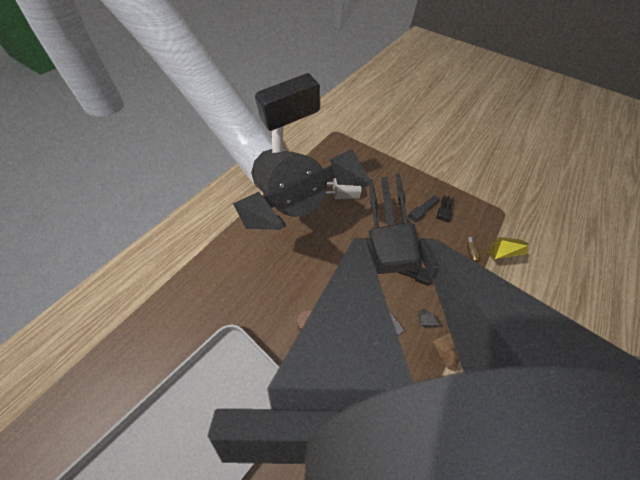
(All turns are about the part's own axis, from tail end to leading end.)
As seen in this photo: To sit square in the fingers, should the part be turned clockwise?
Yes
